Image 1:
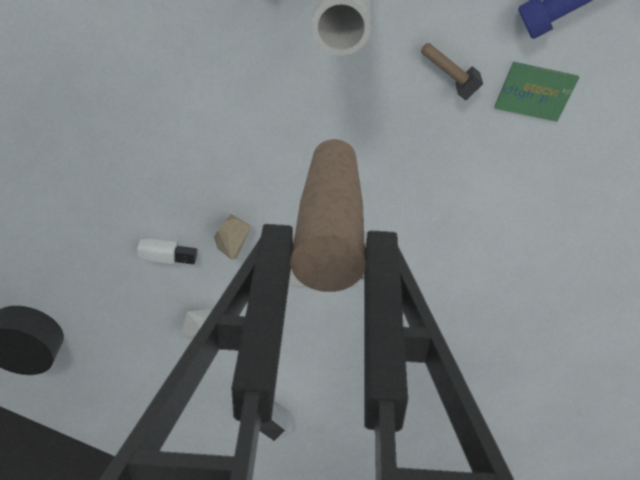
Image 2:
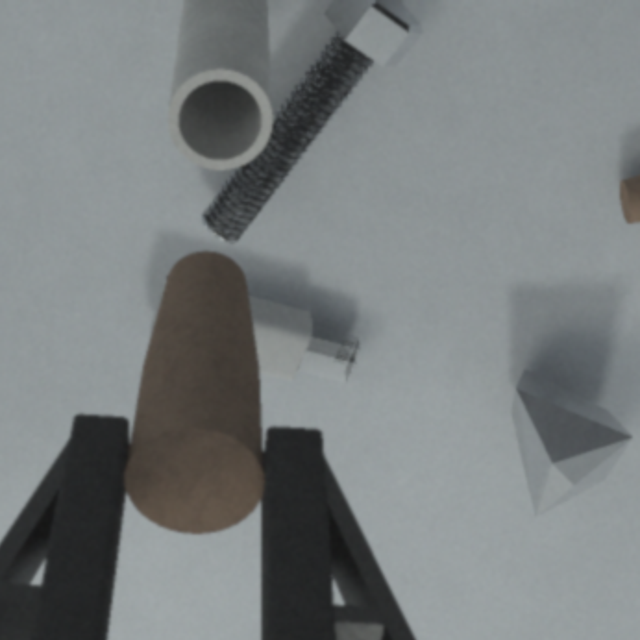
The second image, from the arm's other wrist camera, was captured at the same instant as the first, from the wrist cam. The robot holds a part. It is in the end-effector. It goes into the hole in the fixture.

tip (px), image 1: (334, 158)
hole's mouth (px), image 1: (341, 27)
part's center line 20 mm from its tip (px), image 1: (331, 204)
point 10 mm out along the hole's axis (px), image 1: (340, 40)
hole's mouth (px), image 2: (220, 121)
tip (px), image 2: (206, 286)
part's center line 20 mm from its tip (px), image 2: (201, 371)
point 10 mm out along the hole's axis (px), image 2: (219, 143)
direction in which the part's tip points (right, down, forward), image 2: [0.05, -0.63, 0.78]
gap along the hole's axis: 69.8 mm
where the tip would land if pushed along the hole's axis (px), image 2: (216, 94)
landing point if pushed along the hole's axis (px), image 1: (342, 42)
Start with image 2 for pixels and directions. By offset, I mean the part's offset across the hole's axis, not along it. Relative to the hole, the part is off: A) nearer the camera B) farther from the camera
A
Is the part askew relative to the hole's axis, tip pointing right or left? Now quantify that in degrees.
0°
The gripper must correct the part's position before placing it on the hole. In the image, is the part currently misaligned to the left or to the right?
To the left
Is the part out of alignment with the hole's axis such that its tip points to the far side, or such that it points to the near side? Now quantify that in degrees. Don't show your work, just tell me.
2° to the near side
